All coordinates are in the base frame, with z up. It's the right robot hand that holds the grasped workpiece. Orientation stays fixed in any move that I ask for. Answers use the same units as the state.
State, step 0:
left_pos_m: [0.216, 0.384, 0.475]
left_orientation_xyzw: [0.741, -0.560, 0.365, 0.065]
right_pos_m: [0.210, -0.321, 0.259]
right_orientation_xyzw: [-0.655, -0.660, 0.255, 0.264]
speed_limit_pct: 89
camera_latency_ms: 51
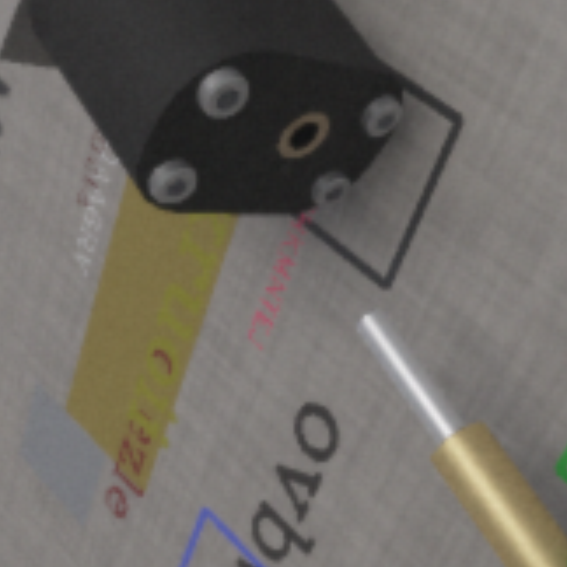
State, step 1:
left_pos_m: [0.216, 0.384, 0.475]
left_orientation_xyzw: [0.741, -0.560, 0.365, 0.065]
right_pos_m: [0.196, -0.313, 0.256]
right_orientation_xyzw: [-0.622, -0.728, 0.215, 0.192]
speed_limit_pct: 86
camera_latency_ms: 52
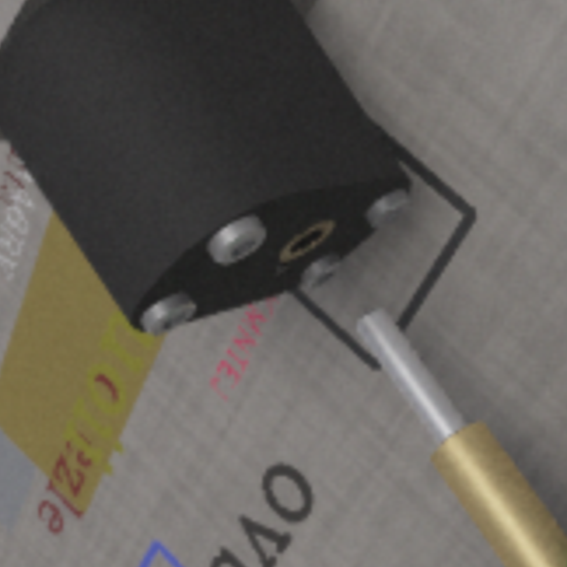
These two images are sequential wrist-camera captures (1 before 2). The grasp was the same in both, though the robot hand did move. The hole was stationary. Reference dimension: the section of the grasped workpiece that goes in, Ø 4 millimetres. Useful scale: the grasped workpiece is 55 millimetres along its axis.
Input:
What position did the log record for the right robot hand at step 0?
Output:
[0.210, -0.321, 0.259]
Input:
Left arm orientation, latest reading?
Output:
[0.741, -0.560, 0.365, 0.065]
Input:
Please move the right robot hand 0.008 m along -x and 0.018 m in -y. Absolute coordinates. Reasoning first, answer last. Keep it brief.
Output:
Now at [0.196, -0.313, 0.256]
Move by [-0.008, -0.018, 0.000]
x: 0.196 - 0.008 = 0.188
y: -0.313 - 0.018 = -0.331
z: 0.256 + 0.000 = 0.256
Final answer: [0.188, -0.331, 0.256]
